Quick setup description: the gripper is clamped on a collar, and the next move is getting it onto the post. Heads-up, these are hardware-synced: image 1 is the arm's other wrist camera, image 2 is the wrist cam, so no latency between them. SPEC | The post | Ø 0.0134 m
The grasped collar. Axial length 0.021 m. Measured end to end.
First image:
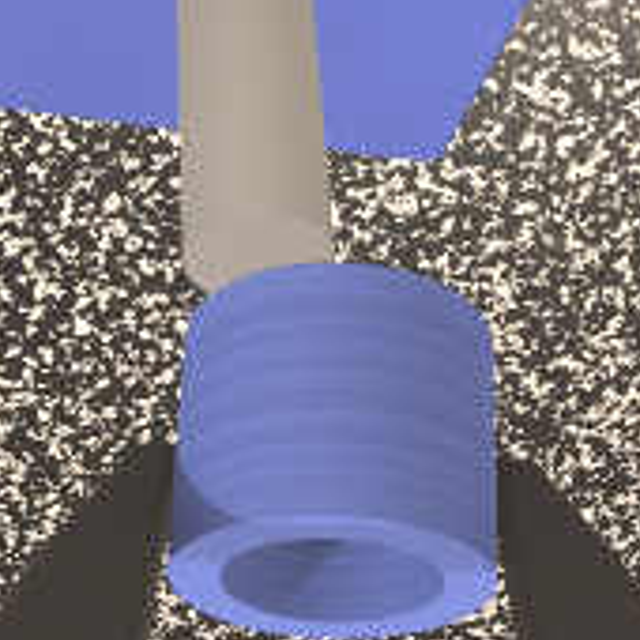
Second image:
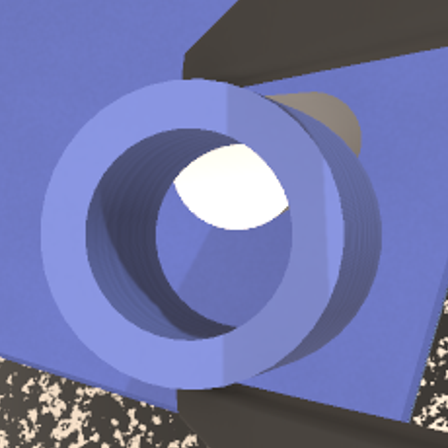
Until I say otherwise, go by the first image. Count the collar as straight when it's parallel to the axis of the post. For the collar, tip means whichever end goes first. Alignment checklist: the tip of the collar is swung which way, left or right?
right
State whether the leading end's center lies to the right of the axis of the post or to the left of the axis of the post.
right
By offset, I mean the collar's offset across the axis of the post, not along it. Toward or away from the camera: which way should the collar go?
Away from the camera
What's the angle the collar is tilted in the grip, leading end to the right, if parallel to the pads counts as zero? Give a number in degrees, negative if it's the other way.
0
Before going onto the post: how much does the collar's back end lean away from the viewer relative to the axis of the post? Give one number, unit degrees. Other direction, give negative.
3
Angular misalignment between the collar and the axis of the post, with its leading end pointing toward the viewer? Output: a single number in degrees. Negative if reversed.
3
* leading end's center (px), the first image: [339, 342]
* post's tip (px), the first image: [259, 258]
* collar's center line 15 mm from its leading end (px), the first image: [334, 507]
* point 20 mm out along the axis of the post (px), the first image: [271, 458]
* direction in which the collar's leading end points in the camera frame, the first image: [0.01, -0.88, 0.48]
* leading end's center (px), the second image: [244, 235]
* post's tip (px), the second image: [236, 164]
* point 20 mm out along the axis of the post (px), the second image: [196, 177]
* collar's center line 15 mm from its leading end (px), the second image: [205, 234]
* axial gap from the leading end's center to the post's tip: 11 mm
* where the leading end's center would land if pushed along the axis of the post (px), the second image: [262, 224]
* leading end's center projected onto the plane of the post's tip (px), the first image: [330, 237]
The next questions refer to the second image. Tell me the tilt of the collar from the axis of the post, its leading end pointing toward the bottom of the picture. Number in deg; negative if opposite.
6
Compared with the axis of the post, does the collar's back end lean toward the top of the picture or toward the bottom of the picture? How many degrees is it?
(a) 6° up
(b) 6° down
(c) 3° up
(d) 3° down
a
